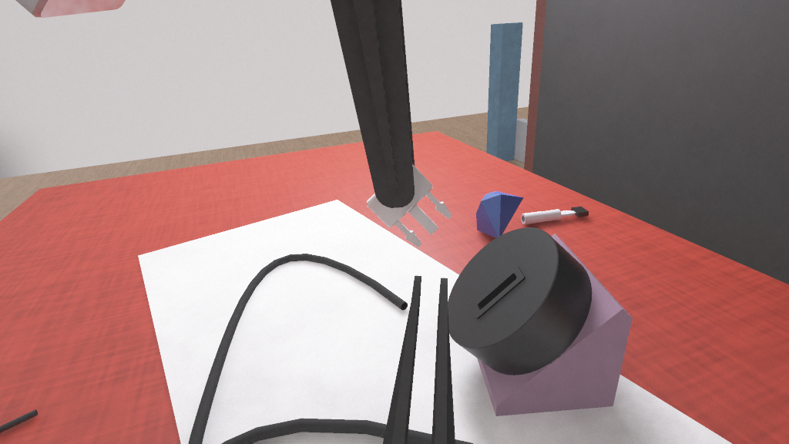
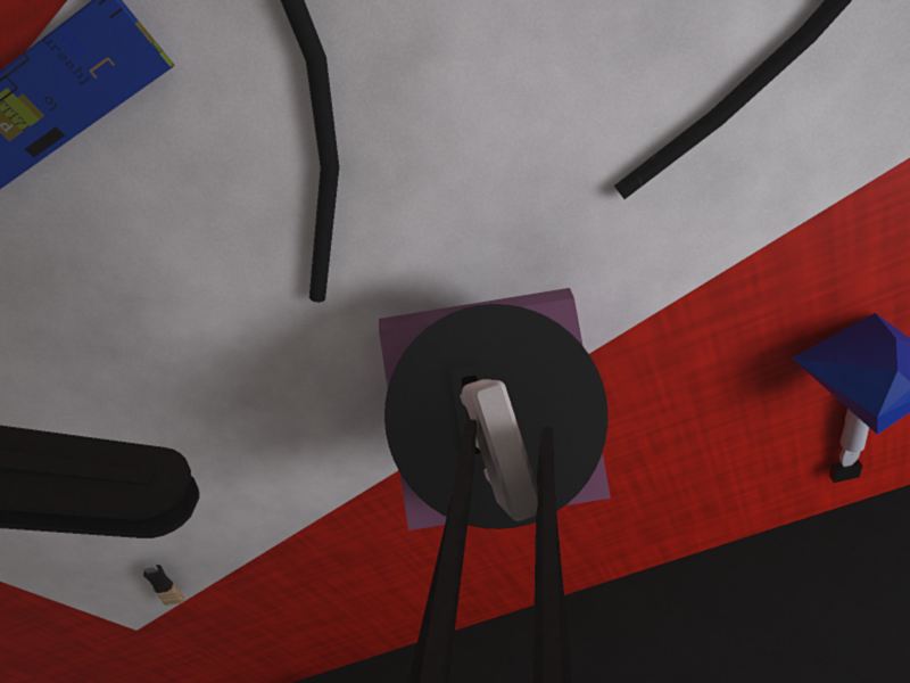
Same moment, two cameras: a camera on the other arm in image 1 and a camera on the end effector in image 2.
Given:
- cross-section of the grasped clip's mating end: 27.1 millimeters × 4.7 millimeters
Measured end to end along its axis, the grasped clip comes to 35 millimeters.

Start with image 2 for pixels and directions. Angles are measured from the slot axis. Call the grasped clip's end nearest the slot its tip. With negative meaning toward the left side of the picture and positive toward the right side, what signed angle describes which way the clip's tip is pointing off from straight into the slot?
-9°
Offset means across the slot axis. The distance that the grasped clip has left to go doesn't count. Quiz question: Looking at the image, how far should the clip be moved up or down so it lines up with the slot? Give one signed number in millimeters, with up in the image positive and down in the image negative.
+3.9 mm
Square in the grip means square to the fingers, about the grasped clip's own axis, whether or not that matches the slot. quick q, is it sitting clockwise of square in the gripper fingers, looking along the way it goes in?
no
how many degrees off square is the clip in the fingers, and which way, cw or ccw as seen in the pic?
22° ccw
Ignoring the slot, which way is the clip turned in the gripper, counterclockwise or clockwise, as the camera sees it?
It's turned counterclockwise in the gripper.
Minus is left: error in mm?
1.0 mm
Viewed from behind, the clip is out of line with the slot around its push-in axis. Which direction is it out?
Counterclockwise
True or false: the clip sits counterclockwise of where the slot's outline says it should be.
True.
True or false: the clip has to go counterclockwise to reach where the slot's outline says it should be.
False.
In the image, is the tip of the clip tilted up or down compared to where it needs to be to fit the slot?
up
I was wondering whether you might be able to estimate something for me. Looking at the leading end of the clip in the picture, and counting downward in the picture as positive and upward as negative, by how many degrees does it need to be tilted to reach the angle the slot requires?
+3°
